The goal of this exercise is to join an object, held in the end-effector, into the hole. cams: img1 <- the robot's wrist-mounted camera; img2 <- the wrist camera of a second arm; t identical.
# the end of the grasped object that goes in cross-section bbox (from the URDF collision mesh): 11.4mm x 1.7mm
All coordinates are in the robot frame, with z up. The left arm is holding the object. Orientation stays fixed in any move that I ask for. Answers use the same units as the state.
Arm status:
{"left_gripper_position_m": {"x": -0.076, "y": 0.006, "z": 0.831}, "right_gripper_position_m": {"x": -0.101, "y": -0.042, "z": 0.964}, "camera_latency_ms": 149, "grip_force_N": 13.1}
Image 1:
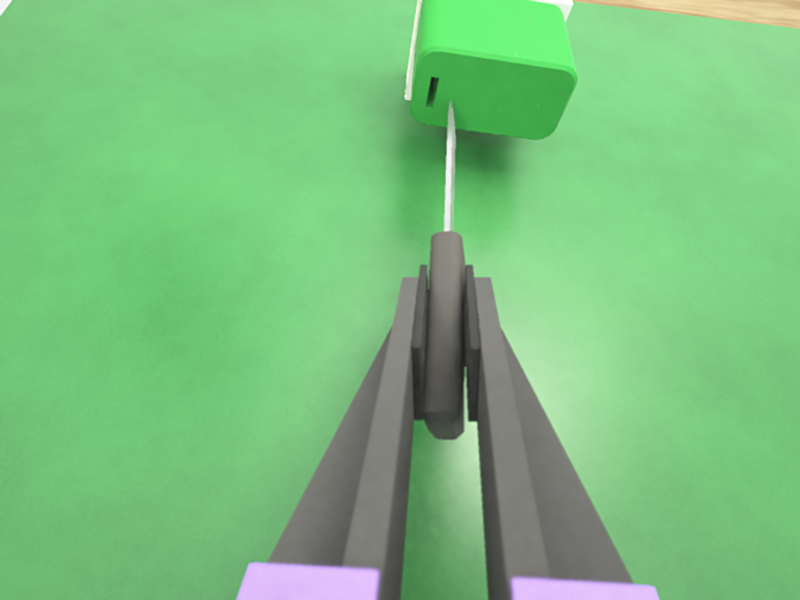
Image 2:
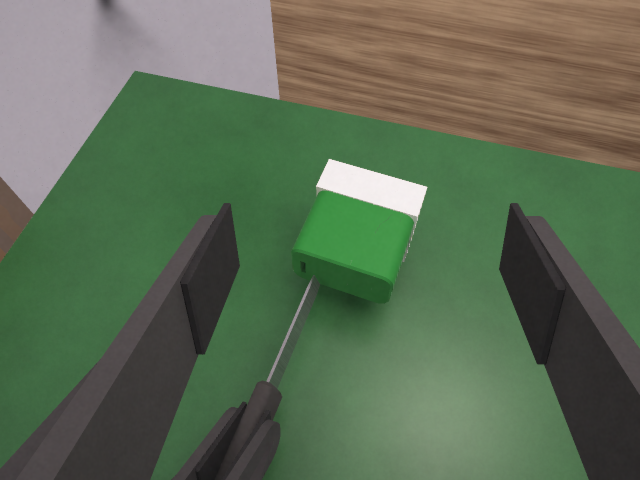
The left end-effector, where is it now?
{"x": -0.076, "y": 0.006, "z": 0.831}
